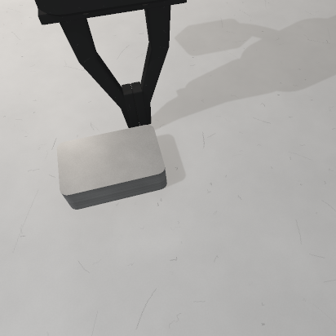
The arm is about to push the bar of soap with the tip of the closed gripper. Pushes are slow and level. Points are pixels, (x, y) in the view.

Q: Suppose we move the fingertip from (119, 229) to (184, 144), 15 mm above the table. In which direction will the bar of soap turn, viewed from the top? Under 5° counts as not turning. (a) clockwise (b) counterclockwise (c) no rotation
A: b
